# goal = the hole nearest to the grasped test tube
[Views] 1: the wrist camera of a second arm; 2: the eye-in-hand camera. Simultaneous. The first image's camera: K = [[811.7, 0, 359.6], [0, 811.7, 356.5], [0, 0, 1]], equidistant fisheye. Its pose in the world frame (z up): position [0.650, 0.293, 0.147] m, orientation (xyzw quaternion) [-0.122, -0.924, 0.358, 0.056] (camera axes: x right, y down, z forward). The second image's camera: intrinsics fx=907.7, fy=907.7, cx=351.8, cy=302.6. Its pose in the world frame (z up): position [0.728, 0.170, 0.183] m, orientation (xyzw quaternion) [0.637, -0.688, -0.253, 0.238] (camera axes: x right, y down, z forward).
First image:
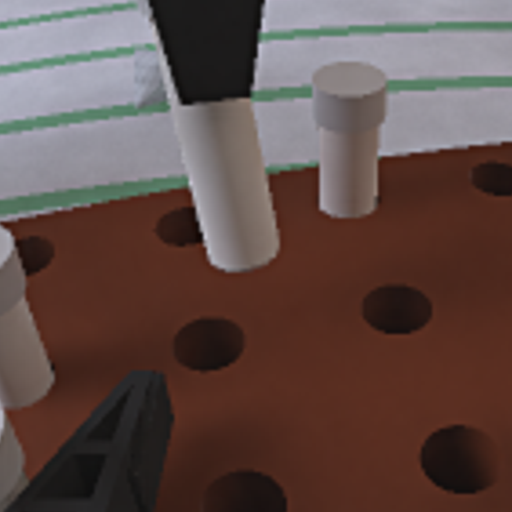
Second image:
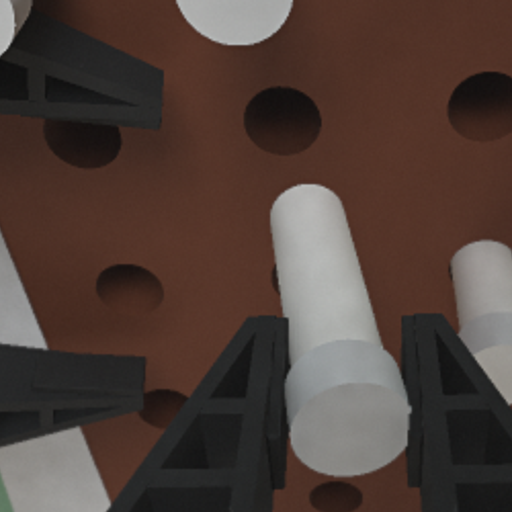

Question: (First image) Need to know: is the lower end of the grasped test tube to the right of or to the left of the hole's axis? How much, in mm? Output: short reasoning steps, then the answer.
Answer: Tip at (245, 253), hole at (208, 343)
Gap along the axis ≈ 16.4 mm
Pushed straight in, it lands at (252, 320)
Its miss has a component of 46.5 px to the right
Scale that way ≈ 5.35 px/mm
Offset = 46.5 / 5.35 = 8.7 mm
So: right, 8.7 mm

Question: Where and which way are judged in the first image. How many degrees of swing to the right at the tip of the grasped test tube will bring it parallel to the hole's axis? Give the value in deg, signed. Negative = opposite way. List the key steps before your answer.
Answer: Tip at (245, 253)
20 mm back along its center line: (221, 152)
If it were straight, that would be at (236, 158)
The difference has a component of 12.9 px to the left
At about 6.23 px/mm, that's 12.9 / 6.23 = 2.1 mm
Its back end leans asin(2.1 / 20) = 6° that way, so its tip points to the right
So: -6

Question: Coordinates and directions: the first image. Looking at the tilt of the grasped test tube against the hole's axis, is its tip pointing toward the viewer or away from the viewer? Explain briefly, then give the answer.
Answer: Tip at (245, 253)
20 mm back along its center line: (221, 152)
If it were straight, that would be at (236, 158)
The difference has a component of 9.4 px away from the viewer
At about 3.36 px/mm, that's 9.4 / 3.36 = 2.8 mm
Its back end leans asin(2.8 / 20) = 8° that way, so its tip points toward the viewer
So: toward

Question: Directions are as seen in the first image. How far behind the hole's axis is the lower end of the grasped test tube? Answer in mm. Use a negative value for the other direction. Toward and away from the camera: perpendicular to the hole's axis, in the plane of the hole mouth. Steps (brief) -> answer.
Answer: The first image: tip at (245, 253), hole at (208, 343)
The second image: tip at (306, 214), hole at (282, 121)
Let g be the gap along the axis, d the offset away from the first image's camera, and s the offset to the right in the first image
s ≈ 8.7 mm
In the first image it looks 14.3 mm out along the axis: 0.7 g + 0.72 d - 0.03 s = 14.3
In the second image it looks 5.8 mm across the axis (right is positive): 0.99 d + 0.16 s = 5.8
Solving: g = 16.2 mm, d = 4.5 mm
So: +4.5

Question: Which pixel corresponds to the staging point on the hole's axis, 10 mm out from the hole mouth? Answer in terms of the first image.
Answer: (202, 304)

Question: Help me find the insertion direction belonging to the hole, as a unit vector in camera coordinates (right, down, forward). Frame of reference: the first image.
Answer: [-0.02, 0.68, 0.74]

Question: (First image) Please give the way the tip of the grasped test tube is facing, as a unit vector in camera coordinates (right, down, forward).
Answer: [0.11, 0.75, 0.65]

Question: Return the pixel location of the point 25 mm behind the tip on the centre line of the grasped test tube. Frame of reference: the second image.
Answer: (323, 296)

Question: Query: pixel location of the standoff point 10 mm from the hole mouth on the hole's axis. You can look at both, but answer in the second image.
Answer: (279, 151)

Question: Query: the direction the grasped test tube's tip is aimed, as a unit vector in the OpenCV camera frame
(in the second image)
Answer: [-0.14, -0.56, 0.82]

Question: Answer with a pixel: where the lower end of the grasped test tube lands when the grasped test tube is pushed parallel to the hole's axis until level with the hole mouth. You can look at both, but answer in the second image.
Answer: (309, 163)

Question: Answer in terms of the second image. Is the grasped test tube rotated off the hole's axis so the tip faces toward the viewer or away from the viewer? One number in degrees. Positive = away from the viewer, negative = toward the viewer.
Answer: +7

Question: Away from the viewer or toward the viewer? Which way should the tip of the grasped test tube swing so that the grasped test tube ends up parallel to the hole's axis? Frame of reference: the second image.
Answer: toward

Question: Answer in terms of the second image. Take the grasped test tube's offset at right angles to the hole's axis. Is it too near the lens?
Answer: No
